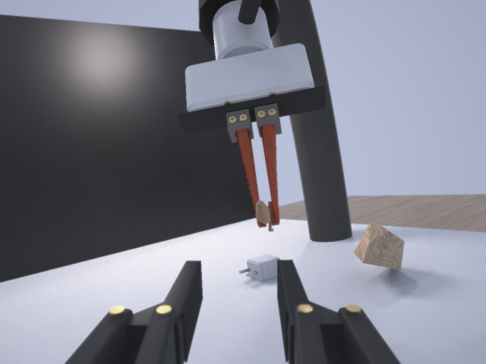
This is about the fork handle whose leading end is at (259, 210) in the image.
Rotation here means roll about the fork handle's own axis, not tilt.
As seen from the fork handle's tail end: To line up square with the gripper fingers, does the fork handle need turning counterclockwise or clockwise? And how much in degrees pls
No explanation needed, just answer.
clockwise, 7.7°
